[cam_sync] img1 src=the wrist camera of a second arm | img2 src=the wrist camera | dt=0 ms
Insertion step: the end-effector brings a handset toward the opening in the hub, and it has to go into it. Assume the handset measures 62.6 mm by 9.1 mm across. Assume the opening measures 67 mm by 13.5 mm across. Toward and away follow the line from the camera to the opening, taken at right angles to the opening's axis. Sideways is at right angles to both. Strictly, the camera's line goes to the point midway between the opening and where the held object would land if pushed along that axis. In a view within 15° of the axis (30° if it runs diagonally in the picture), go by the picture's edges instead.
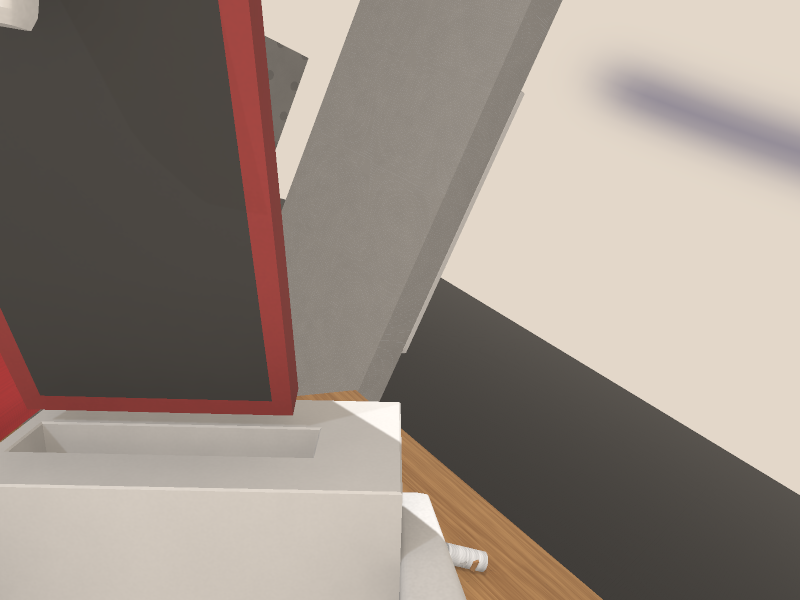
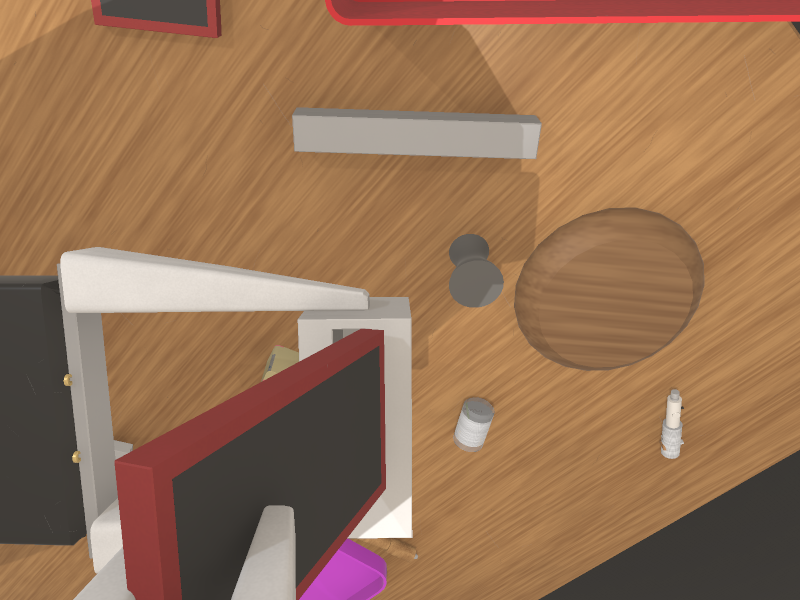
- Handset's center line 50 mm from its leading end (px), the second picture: (310, 467)
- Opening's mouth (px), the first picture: (171, 438)
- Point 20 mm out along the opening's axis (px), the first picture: (164, 357)
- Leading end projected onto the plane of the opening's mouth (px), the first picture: (168, 421)
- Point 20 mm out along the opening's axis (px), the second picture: (348, 434)
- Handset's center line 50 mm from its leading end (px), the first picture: (115, 216)
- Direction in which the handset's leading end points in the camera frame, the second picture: [0.34, -0.17, 0.92]

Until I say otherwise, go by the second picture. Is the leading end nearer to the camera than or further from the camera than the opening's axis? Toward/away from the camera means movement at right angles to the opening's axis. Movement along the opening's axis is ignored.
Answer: Nearer
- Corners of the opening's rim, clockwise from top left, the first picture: (6, 450), (42, 422), (319, 428), (312, 457)
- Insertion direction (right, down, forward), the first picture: [-0.03, 0.96, 0.26]

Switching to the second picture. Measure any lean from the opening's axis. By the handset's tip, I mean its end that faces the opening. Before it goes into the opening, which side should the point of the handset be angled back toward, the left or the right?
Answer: It should be angled back toward the left.
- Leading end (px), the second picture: (374, 409)

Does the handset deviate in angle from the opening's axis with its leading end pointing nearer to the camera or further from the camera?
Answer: Nearer

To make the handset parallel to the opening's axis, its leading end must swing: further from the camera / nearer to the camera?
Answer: Further
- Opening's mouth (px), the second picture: (352, 413)
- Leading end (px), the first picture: (167, 399)
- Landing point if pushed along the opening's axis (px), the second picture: (374, 404)
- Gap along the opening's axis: 5.8 mm

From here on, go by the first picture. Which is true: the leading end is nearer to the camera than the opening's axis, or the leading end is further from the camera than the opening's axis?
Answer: Further

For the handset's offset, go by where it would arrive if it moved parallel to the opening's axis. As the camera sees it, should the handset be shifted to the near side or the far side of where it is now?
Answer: the near side
